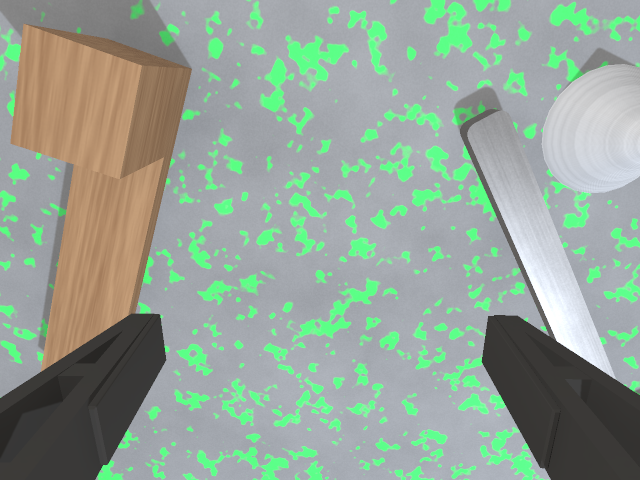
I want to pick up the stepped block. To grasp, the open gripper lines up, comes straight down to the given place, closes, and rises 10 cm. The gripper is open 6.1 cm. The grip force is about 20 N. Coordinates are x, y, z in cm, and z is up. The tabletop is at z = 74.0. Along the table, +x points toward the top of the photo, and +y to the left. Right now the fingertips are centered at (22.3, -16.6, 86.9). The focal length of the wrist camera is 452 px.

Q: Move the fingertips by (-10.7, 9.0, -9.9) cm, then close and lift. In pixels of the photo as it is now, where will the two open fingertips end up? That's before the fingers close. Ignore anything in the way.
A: (71, 417) and (198, 418)

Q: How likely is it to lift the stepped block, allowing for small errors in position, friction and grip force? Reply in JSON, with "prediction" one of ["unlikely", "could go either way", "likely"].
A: {"prediction": "unlikely"}
